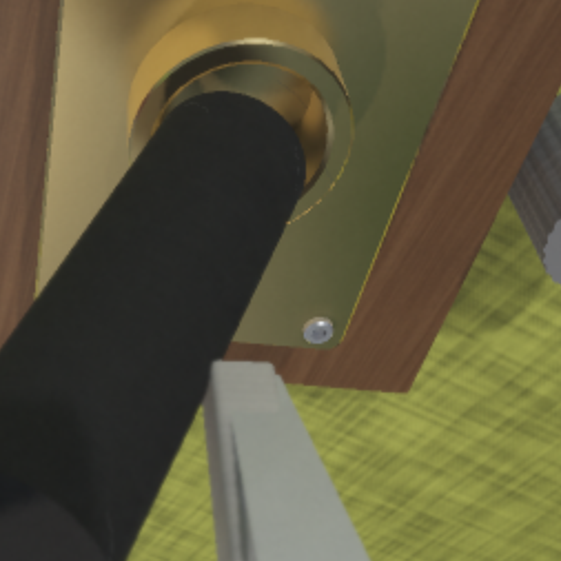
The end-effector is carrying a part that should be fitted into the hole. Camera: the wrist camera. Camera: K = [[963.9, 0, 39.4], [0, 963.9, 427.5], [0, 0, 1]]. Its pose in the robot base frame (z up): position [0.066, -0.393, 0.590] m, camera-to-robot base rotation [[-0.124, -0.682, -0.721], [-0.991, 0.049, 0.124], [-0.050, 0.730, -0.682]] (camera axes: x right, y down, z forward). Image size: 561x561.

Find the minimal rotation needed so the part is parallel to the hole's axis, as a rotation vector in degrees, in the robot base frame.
[21, -3, 0]
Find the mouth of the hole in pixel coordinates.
(239, 148)
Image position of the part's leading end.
(227, 166)
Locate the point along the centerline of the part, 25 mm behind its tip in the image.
(166, 268)
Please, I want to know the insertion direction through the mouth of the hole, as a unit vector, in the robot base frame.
[0.00, 0.00, -1.00]
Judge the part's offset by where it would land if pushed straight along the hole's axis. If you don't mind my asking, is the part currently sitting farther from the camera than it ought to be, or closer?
closer
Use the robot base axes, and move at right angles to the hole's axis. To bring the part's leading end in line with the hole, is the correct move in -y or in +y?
-y
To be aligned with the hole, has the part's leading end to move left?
No
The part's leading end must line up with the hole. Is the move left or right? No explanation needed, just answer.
Right
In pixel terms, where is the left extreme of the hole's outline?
(154, 167)
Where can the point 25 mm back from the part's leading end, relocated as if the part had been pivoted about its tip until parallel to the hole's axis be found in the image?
(244, 279)
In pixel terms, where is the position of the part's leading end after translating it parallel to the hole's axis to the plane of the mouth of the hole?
(223, 144)
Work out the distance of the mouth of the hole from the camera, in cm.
14.5 cm
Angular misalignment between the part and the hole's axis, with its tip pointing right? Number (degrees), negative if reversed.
21
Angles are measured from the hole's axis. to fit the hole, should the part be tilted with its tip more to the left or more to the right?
left
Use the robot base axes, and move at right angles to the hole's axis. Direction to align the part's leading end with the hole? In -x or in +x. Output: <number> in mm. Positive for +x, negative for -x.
-0.8
